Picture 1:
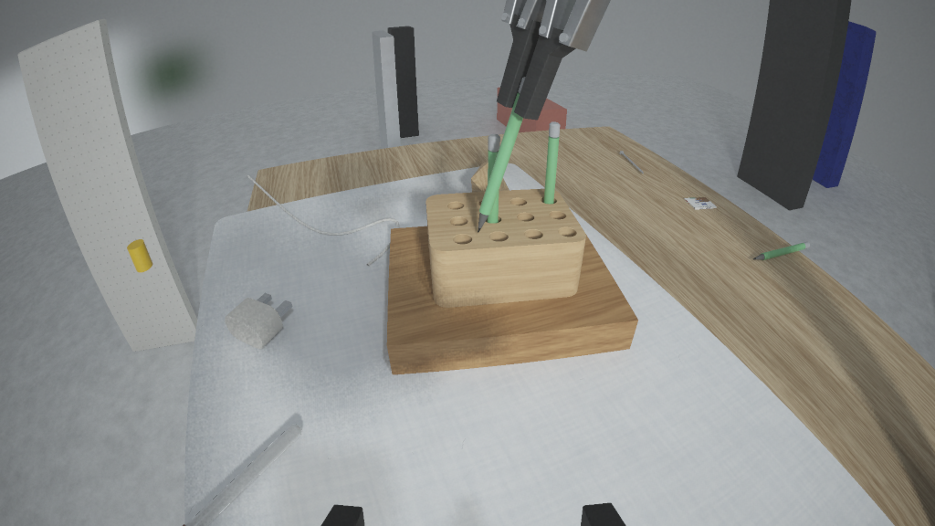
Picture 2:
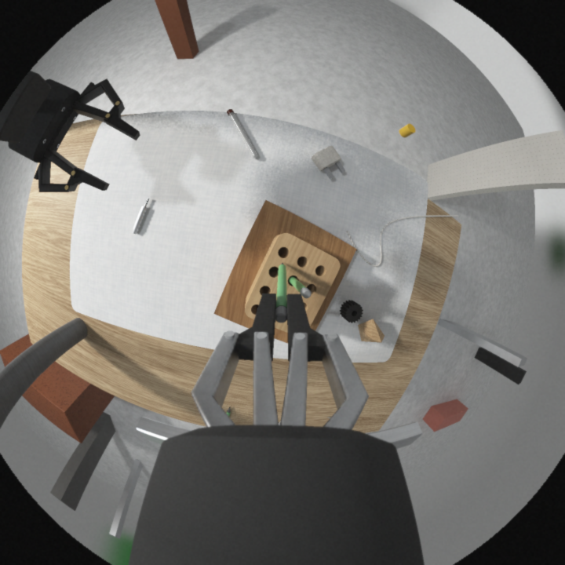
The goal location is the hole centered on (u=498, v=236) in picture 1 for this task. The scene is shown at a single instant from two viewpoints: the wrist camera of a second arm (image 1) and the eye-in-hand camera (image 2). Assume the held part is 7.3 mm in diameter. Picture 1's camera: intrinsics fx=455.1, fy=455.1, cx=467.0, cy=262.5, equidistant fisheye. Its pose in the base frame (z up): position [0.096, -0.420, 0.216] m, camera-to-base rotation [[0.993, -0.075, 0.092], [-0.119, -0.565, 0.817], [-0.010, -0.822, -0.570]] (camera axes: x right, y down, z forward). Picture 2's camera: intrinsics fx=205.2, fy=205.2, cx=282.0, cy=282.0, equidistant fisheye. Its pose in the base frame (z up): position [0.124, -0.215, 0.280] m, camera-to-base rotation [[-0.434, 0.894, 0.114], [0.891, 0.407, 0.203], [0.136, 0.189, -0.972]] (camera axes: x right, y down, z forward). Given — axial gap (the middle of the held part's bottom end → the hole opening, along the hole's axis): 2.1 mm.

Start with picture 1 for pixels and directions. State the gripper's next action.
Tilt the held part's tail end 16° to the left, pivoting on its leading end. Shift the held part 12.7 mm to the right. Then guide it straight in.

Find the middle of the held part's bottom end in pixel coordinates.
[478, 232]

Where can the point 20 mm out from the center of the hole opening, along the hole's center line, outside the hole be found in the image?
[499, 207]

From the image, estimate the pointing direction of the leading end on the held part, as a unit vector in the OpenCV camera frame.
[-0.27, 0.80, 0.54]

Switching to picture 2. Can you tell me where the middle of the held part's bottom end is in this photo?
[282, 262]

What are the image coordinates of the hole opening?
[274, 272]

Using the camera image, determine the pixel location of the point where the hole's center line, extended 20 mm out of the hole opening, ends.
[276, 275]

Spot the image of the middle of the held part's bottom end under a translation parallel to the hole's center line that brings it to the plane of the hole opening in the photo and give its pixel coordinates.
[282, 262]

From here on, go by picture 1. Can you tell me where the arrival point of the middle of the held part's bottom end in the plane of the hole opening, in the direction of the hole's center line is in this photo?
[478, 235]
